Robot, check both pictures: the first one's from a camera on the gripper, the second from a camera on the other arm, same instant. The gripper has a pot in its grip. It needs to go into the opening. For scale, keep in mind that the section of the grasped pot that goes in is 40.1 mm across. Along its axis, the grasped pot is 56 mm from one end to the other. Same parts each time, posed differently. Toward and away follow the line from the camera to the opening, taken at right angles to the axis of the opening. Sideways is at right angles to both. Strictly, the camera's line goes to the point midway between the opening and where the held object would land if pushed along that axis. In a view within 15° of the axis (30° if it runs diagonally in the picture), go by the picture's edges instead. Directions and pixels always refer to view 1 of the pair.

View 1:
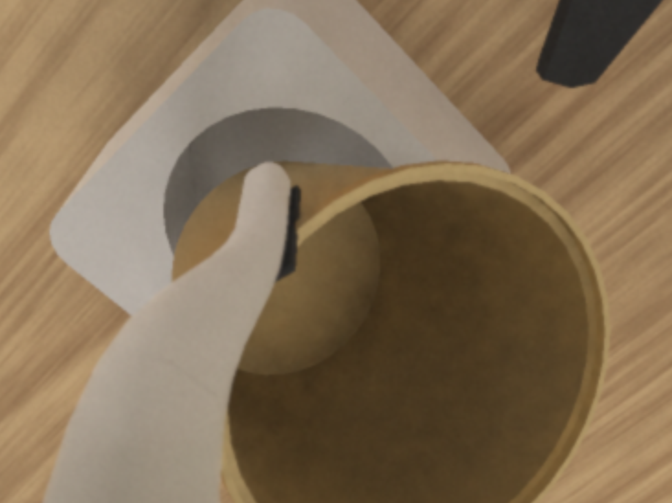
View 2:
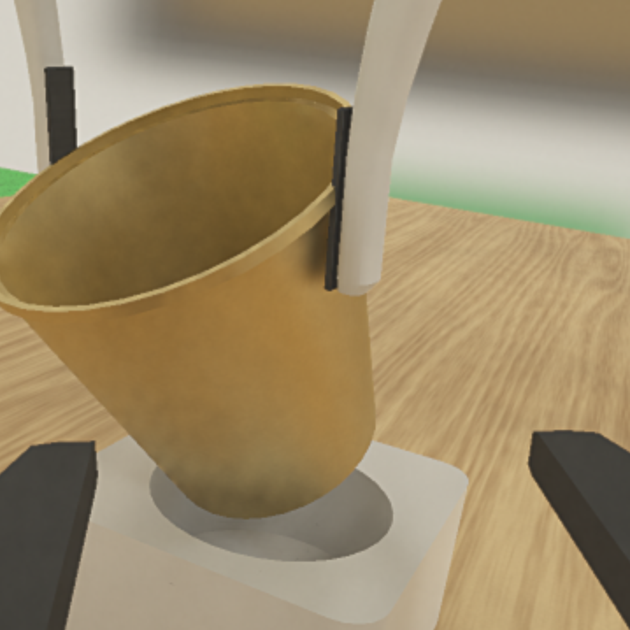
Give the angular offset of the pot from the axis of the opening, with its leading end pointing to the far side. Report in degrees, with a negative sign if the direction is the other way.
21
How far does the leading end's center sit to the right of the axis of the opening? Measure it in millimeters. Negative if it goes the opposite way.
1
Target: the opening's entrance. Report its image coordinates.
[288, 229]
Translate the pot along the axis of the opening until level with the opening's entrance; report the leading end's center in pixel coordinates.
[290, 245]
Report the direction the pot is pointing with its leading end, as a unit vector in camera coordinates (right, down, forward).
[-0.48, -0.38, 0.79]

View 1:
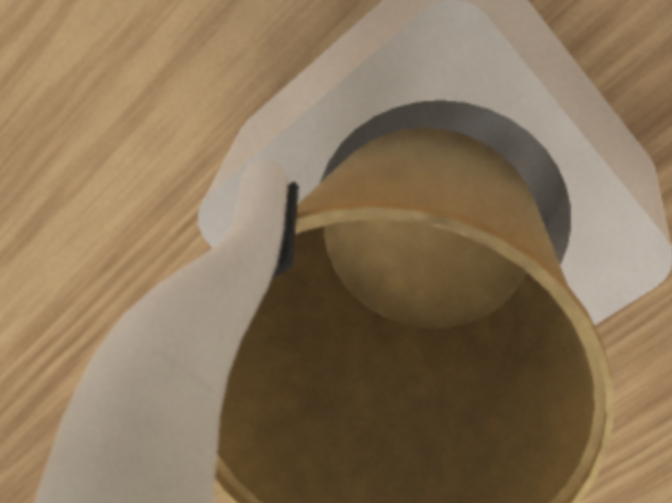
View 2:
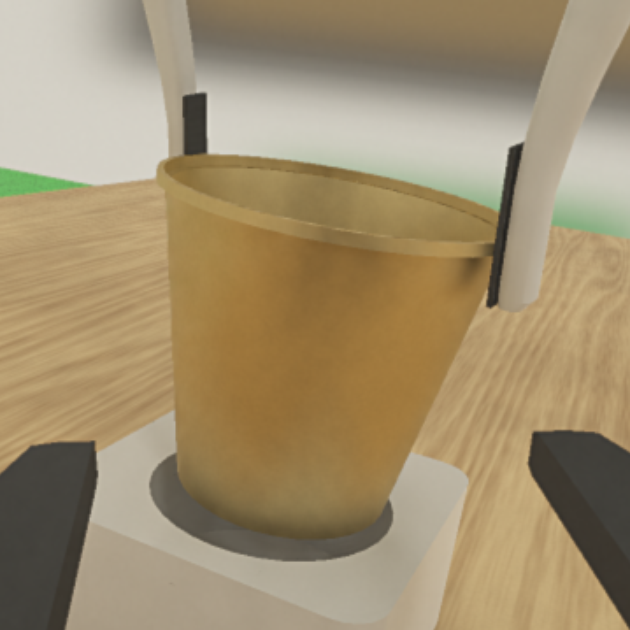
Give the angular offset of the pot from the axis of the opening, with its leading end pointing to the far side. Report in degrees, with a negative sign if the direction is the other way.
3
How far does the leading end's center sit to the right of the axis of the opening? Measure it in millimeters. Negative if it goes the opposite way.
-2
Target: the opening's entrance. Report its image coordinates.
[442, 223]
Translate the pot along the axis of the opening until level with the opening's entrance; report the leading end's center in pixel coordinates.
[429, 229]
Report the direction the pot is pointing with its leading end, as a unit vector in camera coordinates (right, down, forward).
[0.10, -0.57, 0.81]

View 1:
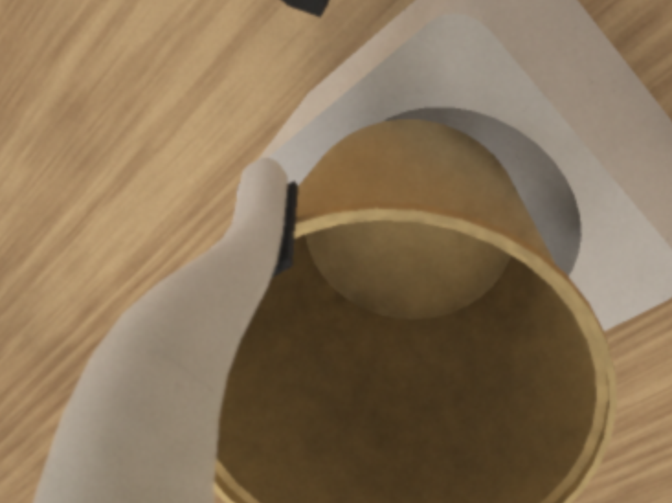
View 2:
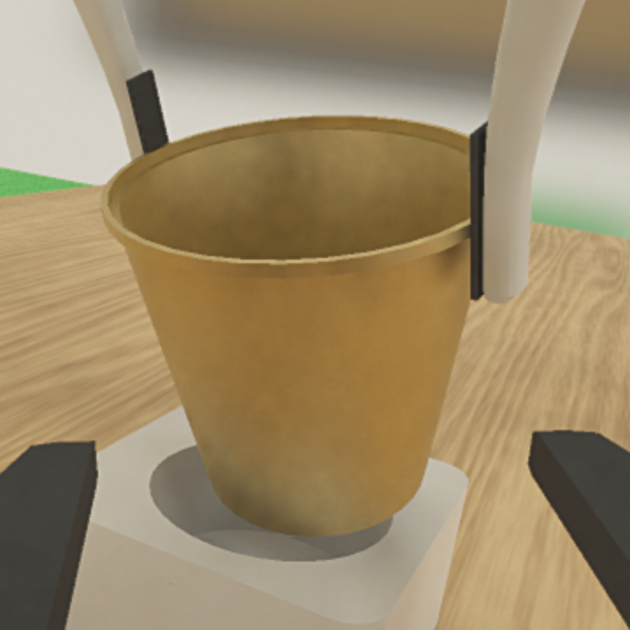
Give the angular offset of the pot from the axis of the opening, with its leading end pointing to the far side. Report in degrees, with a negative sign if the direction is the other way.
14
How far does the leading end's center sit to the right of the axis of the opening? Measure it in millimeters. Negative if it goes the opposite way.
-7
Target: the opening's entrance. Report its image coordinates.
[457, 221]
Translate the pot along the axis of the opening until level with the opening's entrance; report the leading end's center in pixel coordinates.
[423, 201]
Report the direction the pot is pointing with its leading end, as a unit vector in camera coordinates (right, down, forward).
[0.03, -0.60, 0.80]

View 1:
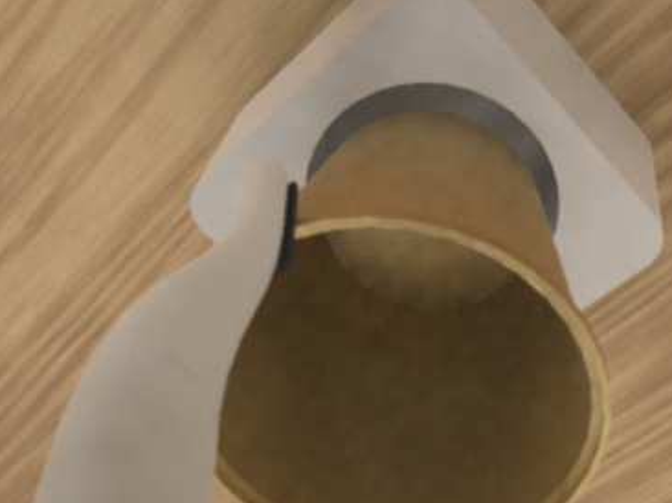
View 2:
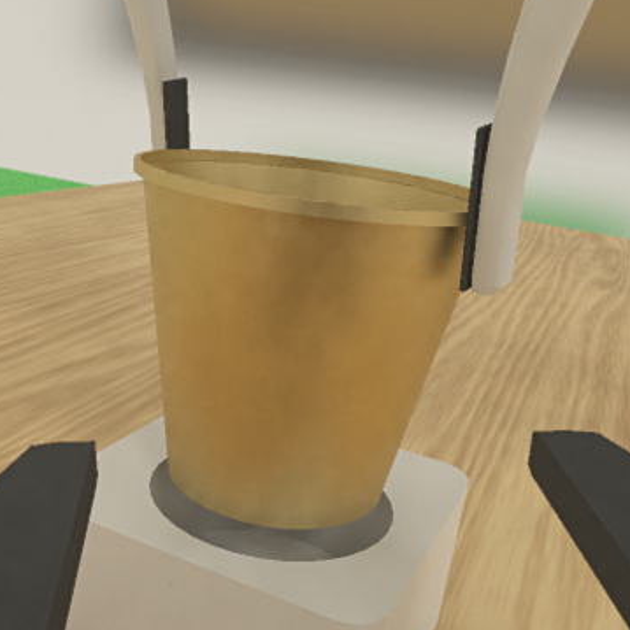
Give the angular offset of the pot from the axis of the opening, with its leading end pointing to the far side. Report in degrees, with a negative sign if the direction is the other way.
0
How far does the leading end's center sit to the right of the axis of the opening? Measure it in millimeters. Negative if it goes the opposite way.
0
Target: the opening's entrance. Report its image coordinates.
[431, 206]
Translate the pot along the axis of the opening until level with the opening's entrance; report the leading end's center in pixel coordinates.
[431, 206]
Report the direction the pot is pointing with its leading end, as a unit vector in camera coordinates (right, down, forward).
[0.10, -0.63, 0.77]

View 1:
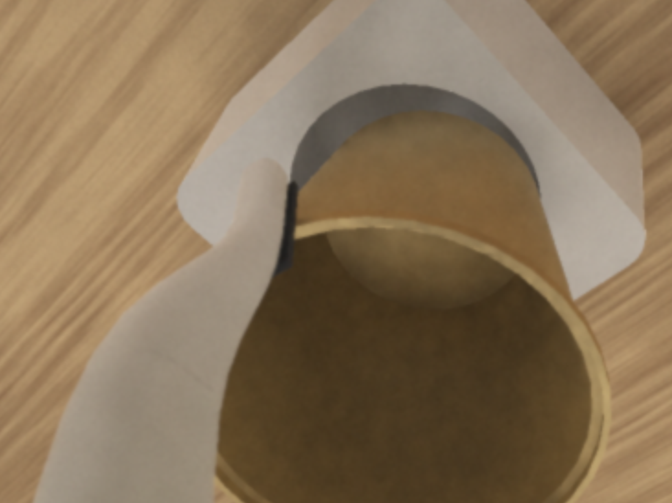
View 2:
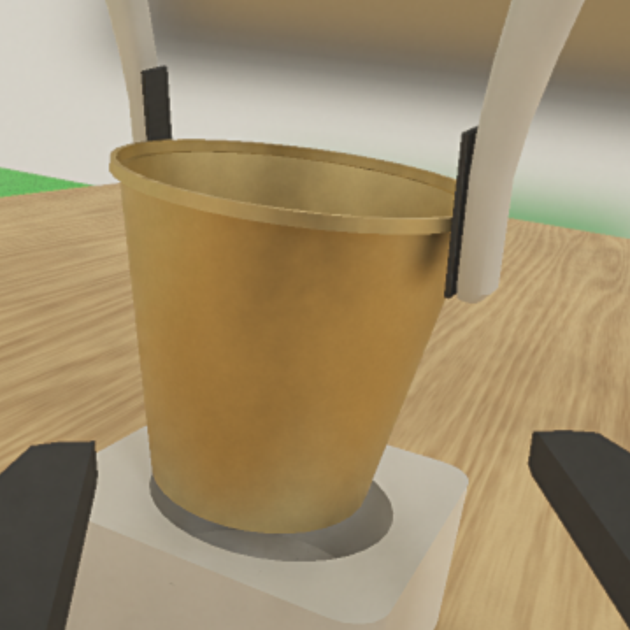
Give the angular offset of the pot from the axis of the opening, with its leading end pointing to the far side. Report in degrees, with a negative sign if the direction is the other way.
3
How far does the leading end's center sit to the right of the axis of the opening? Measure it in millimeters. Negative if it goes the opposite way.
3
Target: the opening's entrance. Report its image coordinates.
[414, 204]
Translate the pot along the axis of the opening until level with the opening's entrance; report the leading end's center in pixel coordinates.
[432, 202]
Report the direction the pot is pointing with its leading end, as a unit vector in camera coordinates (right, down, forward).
[0.10, -0.63, 0.77]

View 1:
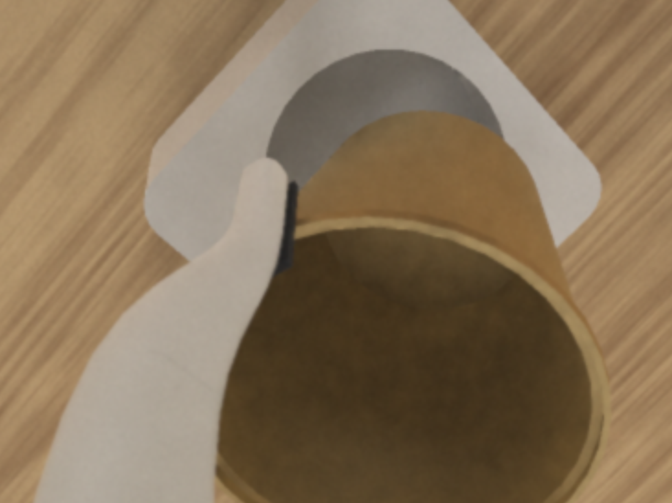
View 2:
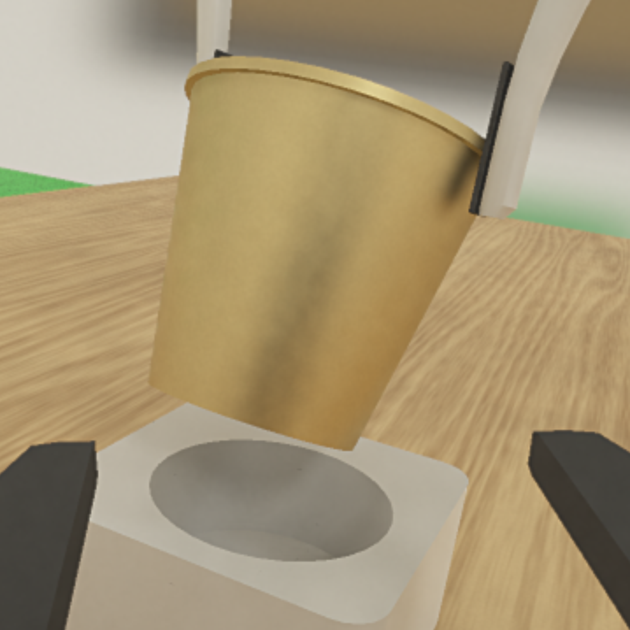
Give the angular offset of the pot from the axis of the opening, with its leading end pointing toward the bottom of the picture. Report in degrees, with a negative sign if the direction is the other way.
-13
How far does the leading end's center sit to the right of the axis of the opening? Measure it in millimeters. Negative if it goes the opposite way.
5
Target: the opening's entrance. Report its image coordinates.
[388, 177]
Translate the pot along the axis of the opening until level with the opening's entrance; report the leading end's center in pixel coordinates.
[413, 196]
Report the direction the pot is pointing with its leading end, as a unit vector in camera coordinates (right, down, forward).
[0.10, -0.63, 0.77]
